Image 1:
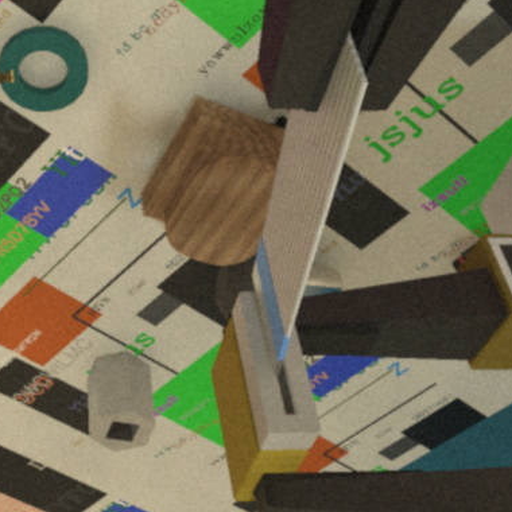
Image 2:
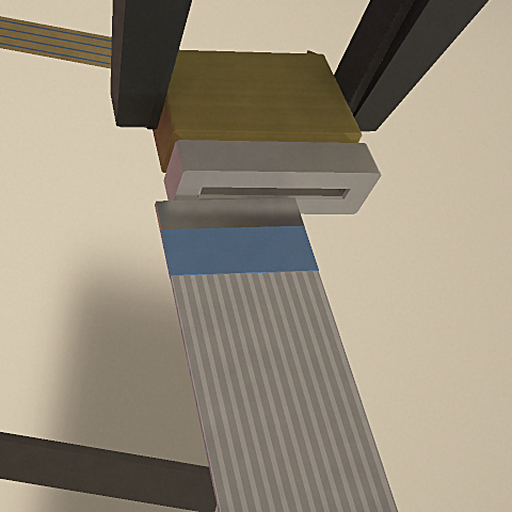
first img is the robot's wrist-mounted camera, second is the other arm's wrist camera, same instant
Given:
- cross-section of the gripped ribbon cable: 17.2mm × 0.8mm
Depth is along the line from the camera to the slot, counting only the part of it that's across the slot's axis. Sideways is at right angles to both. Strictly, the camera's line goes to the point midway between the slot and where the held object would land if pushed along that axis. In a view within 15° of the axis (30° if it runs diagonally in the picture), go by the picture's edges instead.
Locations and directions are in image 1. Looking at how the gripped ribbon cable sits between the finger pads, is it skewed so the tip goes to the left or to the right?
Right
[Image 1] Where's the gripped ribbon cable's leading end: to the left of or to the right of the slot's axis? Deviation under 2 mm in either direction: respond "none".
Left
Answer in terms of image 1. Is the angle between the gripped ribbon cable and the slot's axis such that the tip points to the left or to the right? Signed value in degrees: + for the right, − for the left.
4
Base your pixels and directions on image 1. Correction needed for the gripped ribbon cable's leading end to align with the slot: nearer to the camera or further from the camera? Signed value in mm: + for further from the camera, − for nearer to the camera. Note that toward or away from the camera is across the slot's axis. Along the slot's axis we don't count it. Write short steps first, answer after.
Image 1: tip at x=265, y=322, slot at x=278, y=358
Image 2: tip at x=225, y=201, slot at x=273, y=193
Let g be the gap along the axis, d the offset away from image 1's camera, and s the offset to the right in image 1
s ≈ -3.7 mm
In image 1 it looks 3.9 mm out along the axis: 0.59 g + 0.81 d + 0.02 s = 3.9
In image 2 it looks -0.9 mm out along the axis: 0.79 g - 0.54 d - 0.3 s = -0.9
Solving: g = 0.5 mm, d = 4.5 mm
Final answer: -4.5
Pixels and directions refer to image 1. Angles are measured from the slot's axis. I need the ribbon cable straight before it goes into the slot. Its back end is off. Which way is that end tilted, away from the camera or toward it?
Toward the camera.
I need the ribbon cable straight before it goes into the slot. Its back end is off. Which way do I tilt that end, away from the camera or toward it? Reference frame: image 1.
Away from the camera.
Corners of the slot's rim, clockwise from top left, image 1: x=261, y=308, x=270, y=308, x=295, y=412, x=286, y=412
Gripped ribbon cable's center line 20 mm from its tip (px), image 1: x=286, y=241
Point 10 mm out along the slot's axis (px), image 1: x=296, y=318
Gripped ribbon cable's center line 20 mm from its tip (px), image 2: x=267, y=357
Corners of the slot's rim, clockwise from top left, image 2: x=203, y=188, x=347, y=190, x=342, y=198, x=200, y=196
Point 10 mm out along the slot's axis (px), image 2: x=296, y=260
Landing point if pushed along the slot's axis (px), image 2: x=224, y=197
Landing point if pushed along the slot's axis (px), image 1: x=264, y=324
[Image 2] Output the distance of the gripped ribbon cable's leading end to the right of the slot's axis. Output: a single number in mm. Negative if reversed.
-5.6
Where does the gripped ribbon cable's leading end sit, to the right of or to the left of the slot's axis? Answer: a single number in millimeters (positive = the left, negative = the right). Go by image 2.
5.6
